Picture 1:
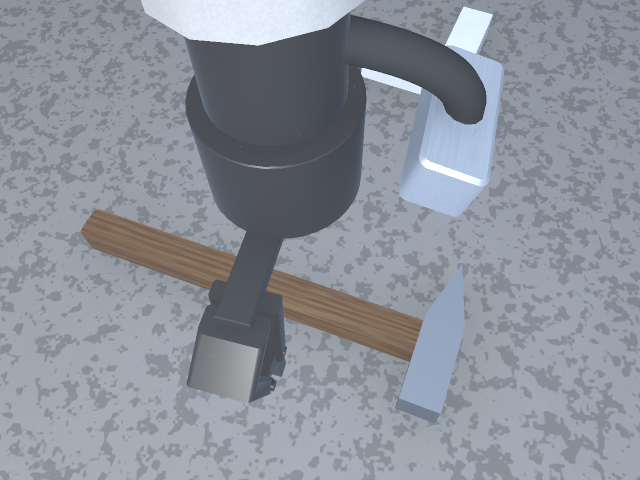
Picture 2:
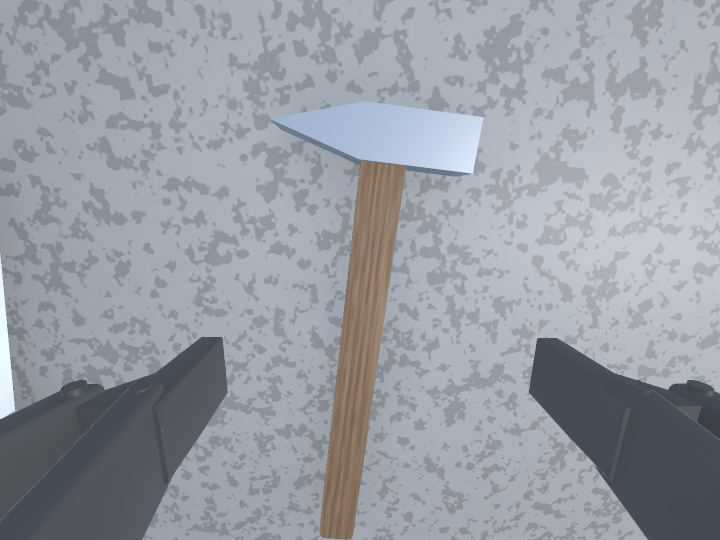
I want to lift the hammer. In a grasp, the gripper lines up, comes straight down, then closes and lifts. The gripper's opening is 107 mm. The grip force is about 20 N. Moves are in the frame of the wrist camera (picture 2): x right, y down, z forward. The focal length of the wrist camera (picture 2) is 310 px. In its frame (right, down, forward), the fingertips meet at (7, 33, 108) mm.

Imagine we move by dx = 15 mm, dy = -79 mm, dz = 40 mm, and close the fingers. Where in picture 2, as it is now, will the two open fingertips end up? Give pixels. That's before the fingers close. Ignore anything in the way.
(293, 172) and (516, 175)

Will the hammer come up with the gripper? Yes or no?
Yes

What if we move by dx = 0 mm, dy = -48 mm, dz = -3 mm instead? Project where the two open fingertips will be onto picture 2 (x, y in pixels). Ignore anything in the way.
(220, 223) and (538, 227)

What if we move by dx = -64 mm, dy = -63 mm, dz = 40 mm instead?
(126, 205) and (353, 208)

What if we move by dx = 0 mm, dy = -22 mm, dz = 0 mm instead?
(225, 301) and (532, 303)

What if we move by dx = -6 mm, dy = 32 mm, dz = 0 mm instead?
(208, 458) and (516, 456)

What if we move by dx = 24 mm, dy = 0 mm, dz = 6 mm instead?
(298, 361) and (589, 361)

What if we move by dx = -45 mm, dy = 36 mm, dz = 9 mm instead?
(114, 455) and (401, 454)
